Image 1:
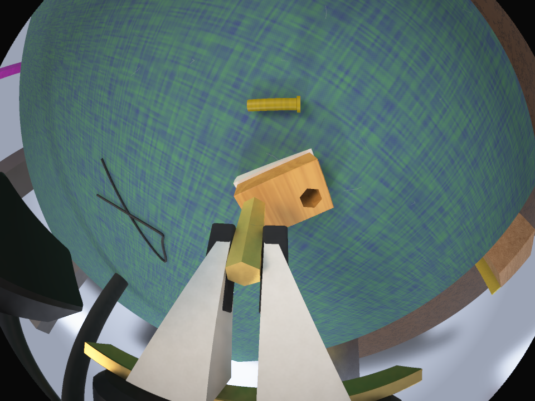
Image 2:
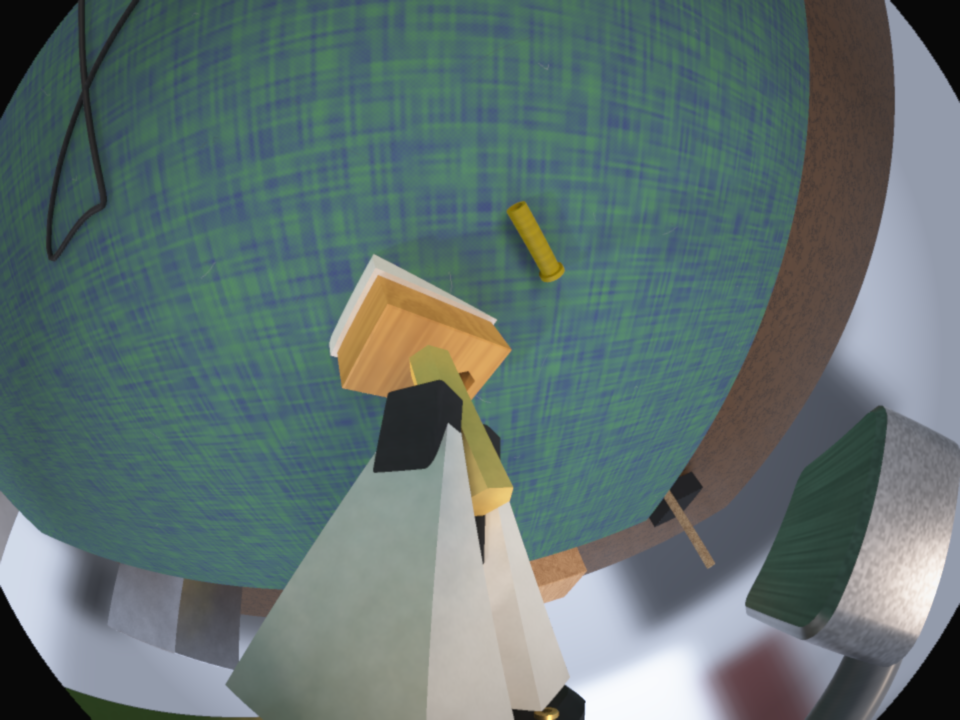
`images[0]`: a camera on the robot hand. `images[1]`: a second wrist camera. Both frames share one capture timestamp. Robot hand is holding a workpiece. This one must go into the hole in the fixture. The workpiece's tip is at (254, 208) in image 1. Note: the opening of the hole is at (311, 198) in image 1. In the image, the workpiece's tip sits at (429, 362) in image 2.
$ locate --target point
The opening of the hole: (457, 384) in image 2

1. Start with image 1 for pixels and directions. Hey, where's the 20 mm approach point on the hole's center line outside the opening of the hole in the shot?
(320, 215)
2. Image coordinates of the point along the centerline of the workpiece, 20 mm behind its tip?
(250, 232)
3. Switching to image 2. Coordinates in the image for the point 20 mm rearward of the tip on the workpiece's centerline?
(450, 418)
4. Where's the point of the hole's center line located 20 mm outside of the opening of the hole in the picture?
(479, 425)
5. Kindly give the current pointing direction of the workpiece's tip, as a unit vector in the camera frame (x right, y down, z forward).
[-0.36, -0.60, 0.71]
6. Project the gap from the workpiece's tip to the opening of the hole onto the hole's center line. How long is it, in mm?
15 mm
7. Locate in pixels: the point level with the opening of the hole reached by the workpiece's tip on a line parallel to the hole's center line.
(414, 329)
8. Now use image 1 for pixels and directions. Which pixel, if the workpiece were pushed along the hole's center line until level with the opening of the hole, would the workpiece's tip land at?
(255, 195)
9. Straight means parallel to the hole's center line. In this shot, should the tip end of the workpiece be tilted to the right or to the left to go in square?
It should be tilted to the left.
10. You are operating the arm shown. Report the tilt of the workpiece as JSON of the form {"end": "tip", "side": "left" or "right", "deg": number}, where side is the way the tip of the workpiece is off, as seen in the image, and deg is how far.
{"end": "tip", "side": "right", "deg": 4}
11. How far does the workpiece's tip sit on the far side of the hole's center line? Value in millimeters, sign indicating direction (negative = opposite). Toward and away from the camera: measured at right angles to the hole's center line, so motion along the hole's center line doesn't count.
-11
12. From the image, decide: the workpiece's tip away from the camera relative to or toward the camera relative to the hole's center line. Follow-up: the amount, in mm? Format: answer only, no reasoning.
toward, 11 mm
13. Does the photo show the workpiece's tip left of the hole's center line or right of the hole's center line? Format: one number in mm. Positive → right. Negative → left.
-31
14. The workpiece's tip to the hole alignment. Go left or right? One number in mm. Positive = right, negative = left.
+31
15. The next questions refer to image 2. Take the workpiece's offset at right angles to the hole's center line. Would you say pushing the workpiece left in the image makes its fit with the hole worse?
Yes
